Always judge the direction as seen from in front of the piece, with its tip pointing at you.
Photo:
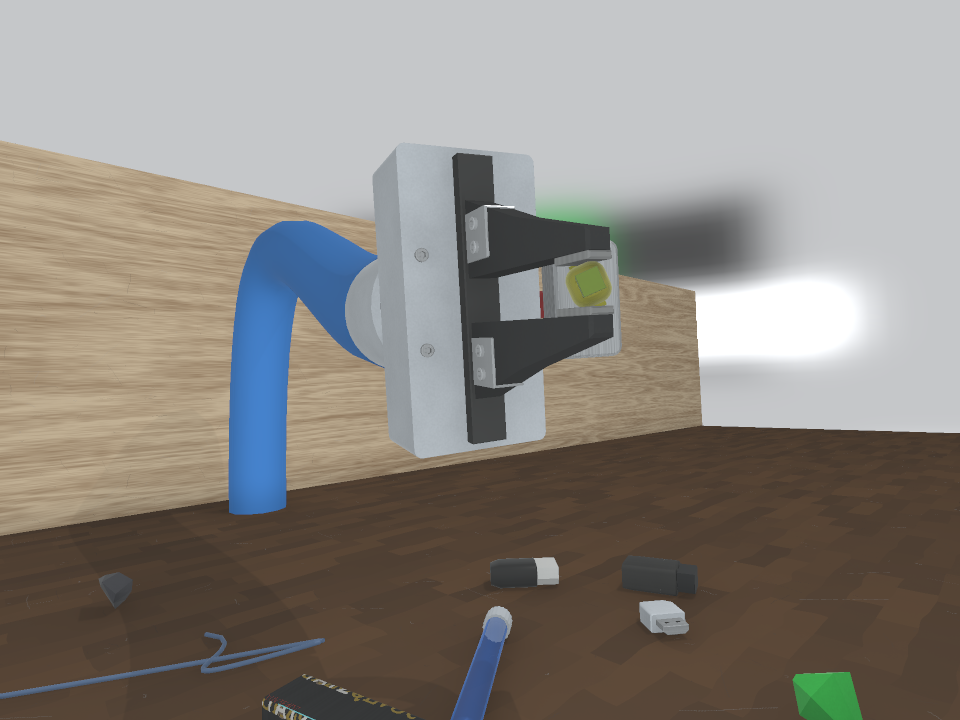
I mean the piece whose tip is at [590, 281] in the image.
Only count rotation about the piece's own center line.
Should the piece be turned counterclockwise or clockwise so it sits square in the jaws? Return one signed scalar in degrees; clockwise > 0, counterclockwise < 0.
+21
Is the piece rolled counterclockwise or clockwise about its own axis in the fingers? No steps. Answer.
counterclockwise
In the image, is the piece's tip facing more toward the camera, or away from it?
toward
